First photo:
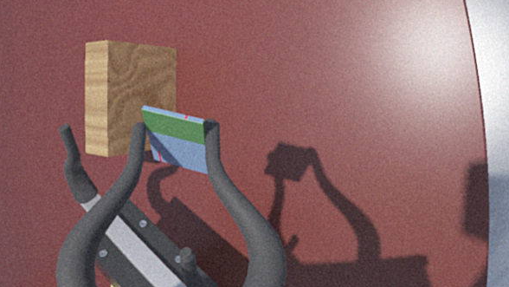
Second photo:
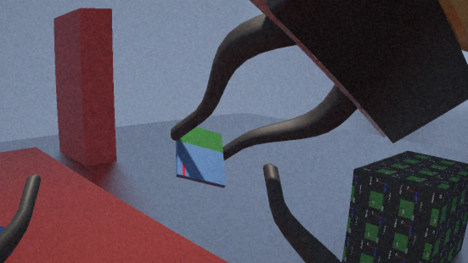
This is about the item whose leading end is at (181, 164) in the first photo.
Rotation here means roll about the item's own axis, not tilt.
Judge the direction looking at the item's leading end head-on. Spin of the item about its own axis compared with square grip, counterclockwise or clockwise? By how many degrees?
counterclockwise, 20°
